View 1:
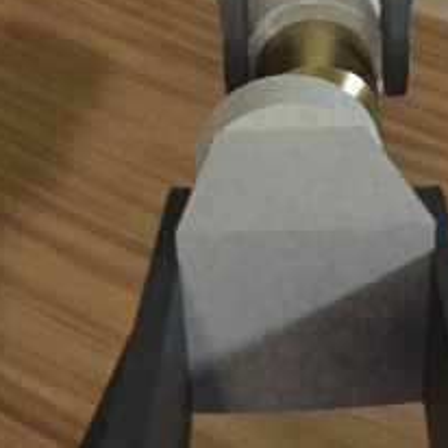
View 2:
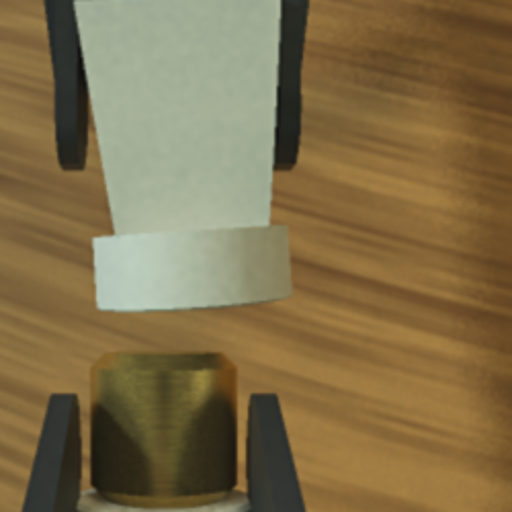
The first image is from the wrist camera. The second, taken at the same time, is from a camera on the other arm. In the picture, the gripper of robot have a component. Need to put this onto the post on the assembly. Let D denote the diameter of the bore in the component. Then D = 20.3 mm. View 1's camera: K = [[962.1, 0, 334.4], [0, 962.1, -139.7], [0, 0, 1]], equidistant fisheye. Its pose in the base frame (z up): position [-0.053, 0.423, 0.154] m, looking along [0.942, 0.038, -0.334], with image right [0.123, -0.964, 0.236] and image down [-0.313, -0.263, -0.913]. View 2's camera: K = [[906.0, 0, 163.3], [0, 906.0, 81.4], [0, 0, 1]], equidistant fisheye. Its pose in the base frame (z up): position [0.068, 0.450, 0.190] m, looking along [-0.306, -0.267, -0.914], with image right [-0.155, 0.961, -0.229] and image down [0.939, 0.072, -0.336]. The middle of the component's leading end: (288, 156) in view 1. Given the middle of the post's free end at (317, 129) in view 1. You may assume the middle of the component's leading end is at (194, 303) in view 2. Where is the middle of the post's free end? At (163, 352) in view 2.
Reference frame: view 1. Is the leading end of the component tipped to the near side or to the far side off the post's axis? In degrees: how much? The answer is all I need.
Far side, 5 degrees
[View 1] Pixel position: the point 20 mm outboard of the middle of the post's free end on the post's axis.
(319, 208)
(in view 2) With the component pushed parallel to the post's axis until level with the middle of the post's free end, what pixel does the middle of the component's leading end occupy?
(194, 352)
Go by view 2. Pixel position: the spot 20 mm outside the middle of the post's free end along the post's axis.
(163, 206)
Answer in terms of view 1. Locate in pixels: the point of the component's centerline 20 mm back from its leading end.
(297, 231)
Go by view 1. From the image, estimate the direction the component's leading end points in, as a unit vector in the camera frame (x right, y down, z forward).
[-0.10, -0.19, 0.98]
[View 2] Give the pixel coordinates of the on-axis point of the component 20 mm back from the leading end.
(185, 157)
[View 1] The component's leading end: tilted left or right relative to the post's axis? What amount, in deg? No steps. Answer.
Left, 4 degrees
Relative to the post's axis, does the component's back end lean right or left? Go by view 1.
Right
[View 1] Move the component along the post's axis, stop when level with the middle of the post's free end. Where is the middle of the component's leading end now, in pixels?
(289, 132)
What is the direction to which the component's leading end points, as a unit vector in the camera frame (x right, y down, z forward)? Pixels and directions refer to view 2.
[0.06, 0.98, -0.19]
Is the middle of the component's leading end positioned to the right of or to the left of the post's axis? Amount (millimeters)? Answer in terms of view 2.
Right, 4 mm
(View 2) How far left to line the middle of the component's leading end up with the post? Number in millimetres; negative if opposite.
+4
